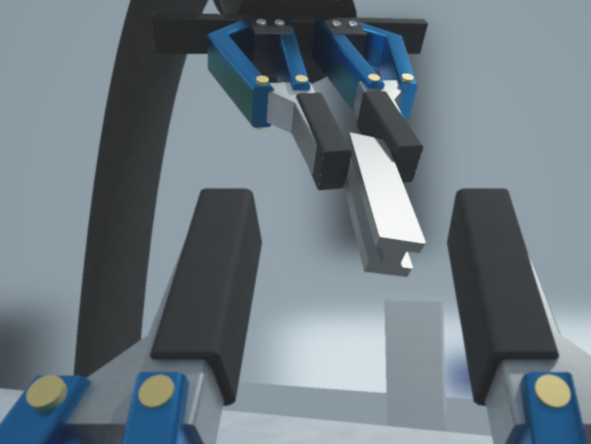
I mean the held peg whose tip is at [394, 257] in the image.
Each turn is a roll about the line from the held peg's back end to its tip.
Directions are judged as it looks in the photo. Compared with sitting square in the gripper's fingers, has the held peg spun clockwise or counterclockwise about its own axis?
clockwise

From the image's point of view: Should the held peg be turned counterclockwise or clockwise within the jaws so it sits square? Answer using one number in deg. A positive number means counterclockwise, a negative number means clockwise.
10
